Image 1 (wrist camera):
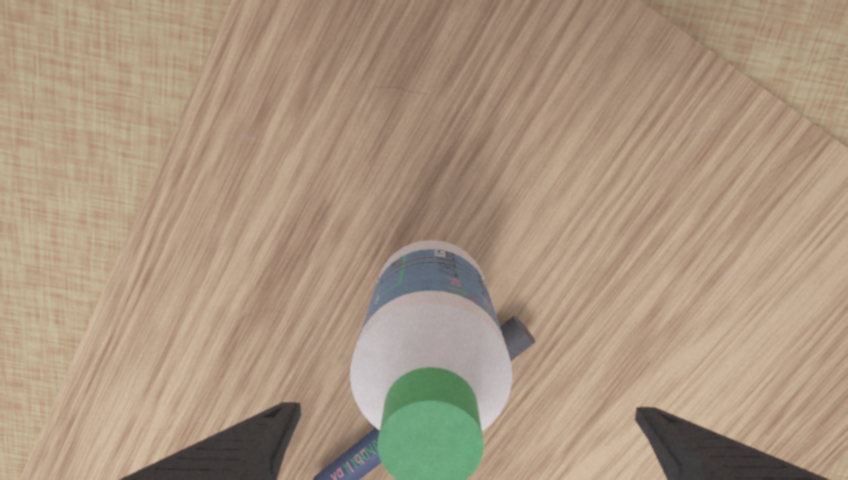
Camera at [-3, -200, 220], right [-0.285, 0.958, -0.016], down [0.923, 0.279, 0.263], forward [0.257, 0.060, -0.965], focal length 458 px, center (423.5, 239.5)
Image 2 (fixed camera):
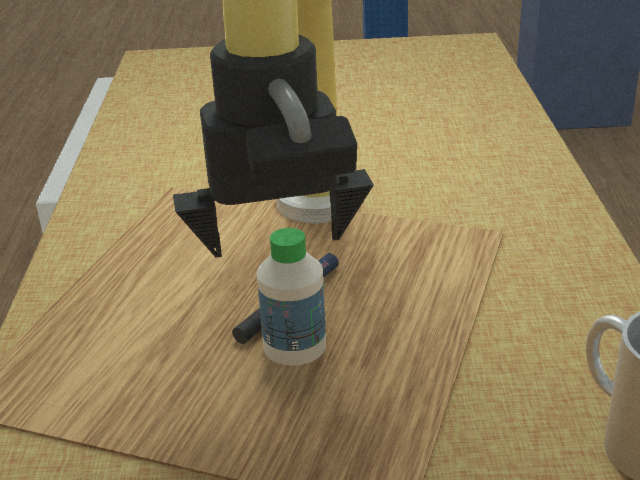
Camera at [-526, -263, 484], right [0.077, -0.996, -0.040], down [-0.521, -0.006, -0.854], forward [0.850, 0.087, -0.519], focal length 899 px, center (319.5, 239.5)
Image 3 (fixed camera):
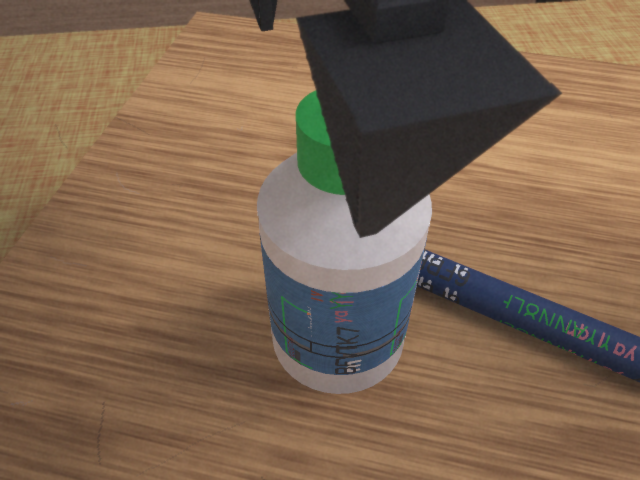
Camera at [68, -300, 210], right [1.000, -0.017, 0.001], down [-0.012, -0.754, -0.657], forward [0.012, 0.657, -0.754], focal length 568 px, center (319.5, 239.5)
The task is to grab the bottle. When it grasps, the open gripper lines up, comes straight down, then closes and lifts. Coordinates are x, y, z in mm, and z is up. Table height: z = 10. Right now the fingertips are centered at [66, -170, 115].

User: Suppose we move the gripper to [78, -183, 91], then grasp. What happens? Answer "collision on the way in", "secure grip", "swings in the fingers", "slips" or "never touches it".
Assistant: secure grip
